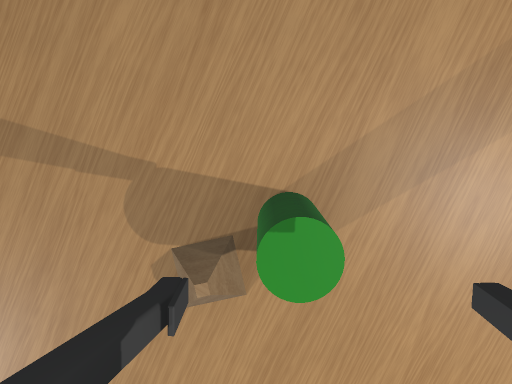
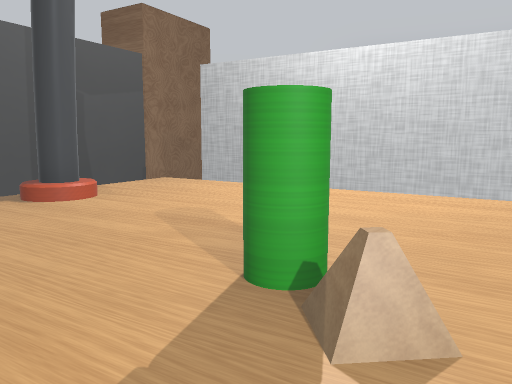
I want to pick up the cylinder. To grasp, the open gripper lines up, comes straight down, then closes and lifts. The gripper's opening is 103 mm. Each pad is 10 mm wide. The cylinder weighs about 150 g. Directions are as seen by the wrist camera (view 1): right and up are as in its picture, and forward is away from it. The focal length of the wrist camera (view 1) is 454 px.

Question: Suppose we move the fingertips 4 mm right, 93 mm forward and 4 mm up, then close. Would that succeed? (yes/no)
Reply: yes

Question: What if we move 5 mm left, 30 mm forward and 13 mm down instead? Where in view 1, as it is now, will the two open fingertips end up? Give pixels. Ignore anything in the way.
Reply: [187, 304] and [427, 308]

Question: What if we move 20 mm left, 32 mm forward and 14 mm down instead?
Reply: [153, 307] and [391, 311]

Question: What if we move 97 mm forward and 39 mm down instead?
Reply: [213, 320] and [391, 324]

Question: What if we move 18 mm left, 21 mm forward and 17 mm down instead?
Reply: [152, 321] and [403, 326]

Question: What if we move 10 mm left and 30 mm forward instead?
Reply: [176, 275] and [416, 279]
